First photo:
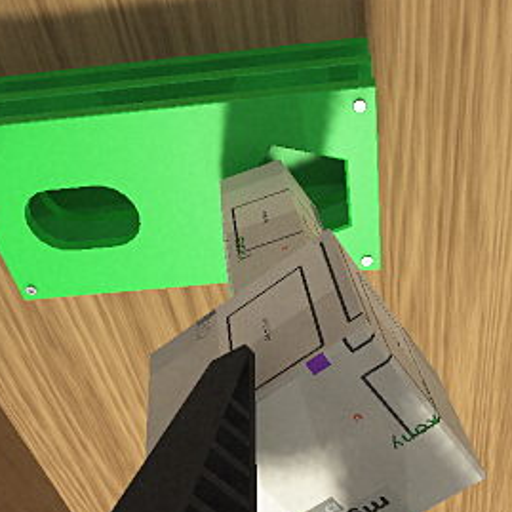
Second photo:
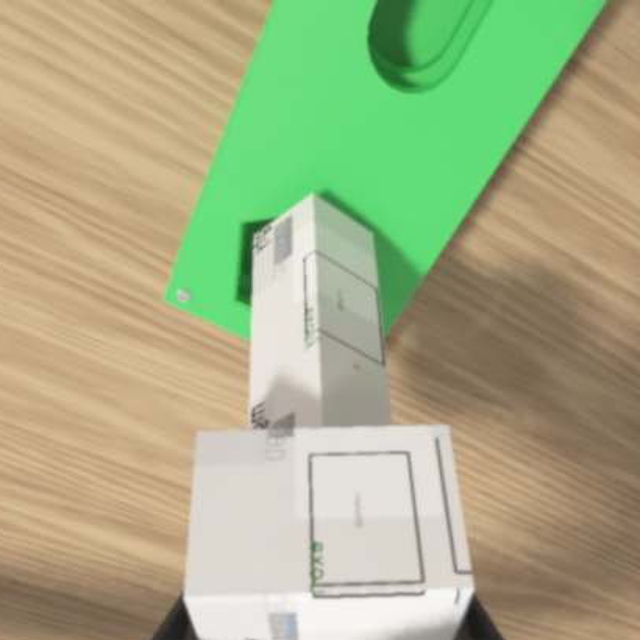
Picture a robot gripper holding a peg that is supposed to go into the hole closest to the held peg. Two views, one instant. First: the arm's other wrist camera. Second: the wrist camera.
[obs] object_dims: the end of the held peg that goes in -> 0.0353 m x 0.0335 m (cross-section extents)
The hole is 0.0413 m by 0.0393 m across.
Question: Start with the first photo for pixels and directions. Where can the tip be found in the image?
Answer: (263, 209)

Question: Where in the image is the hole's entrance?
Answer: (298, 199)

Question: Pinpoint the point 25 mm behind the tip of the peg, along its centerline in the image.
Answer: (271, 241)

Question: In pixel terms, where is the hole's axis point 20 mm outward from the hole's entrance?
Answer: (298, 230)

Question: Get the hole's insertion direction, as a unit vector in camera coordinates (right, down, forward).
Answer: [-0.01, -0.74, 0.67]

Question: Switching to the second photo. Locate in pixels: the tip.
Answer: (313, 251)

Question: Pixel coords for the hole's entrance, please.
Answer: (294, 274)

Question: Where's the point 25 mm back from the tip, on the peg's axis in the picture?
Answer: (315, 306)

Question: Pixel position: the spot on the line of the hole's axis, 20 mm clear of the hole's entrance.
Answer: (291, 305)

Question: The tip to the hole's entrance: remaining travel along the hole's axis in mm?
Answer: 6.2 mm

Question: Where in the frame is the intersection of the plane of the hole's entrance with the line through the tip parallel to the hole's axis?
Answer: (314, 242)

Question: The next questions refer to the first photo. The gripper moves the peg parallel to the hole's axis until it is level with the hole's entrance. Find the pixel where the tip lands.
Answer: (264, 199)

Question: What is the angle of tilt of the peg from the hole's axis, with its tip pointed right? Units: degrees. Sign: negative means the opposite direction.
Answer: -7

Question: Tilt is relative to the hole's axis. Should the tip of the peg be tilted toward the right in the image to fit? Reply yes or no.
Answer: yes

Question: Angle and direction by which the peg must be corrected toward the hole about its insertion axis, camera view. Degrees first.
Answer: 28° clockwise

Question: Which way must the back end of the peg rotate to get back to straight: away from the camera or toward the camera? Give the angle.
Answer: Away from the camera, 9°

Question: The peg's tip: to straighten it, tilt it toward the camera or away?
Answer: Toward, by 9°.

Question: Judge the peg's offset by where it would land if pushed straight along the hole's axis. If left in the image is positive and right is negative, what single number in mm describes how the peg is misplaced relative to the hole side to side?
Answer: +12.2 mm

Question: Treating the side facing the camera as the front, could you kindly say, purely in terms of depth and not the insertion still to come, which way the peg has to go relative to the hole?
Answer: Toward the front
